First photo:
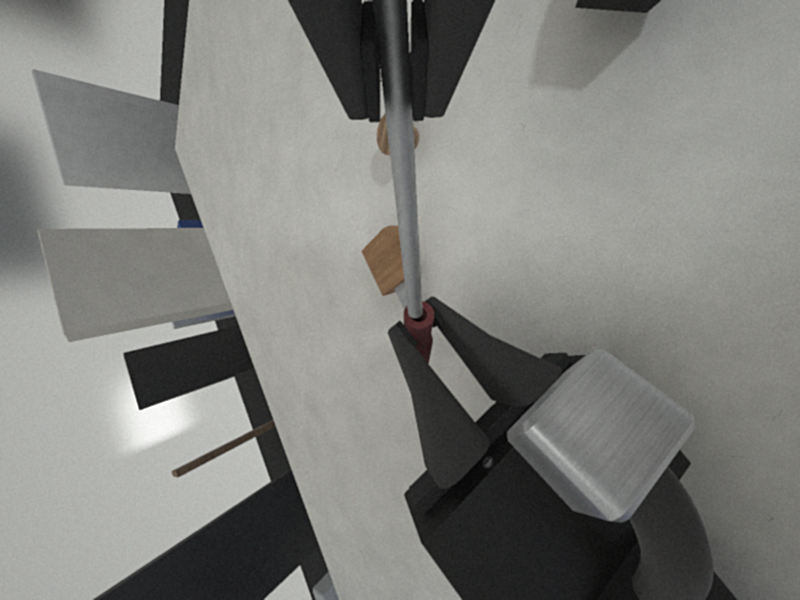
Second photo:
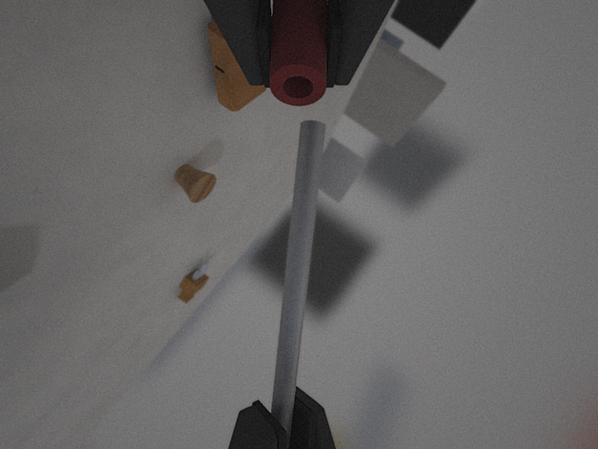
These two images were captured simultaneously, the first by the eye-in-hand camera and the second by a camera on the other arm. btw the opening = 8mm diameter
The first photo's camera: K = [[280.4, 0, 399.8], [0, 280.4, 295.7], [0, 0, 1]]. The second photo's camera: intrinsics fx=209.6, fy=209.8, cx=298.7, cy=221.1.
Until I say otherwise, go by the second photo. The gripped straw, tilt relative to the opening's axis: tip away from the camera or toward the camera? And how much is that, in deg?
Toward, 11°
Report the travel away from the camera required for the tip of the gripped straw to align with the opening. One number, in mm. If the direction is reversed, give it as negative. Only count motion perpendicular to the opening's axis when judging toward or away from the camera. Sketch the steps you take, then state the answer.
The second photo: tip at [313, 125], opening at [297, 88]
The first photo: tip at [415, 312], opening at [418, 314]
Let g be the gap along the axis, d the offset away from the second photo's camera, and s the offset to the right in the second photo
s ≈ 4.0 mm
In the second photo it looks 7.5 mm out along the axis: 0.79 g + 0.61 d - 0.02 s = 7.5
In the first photo it looks -1.5 mm across the axis (right is positive): -0.7 d - 0.72 s = -1.5
Solving: g = 11.1 mm, d = -2.0 mm
Final answer: 2.0
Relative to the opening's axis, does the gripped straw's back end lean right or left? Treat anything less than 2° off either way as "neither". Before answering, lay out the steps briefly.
Tip at [313, 125]
50 mm back along its center line: [292, 318]
If it were straight, that would be at [309, 339]
The difference has a component of 17.4 px left
At about 4.07 px/mm, that's 17.4 / 4.07 = 4.3 mm
Its back end leans asin(4.3 / 50) = 5° that way, so its tip points right
Final answer: Left
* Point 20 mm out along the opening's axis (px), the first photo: [419, 293]
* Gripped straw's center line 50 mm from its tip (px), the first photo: [407, 210]
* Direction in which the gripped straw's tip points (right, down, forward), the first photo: [0.09, 0.65, 0.76]
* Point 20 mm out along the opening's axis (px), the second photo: [296, 163]
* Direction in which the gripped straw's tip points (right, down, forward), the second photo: [0.11, -0.99, -0.10]
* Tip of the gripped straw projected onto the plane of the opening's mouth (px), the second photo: [313, 82]
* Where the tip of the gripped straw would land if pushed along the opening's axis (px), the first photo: [415, 322]
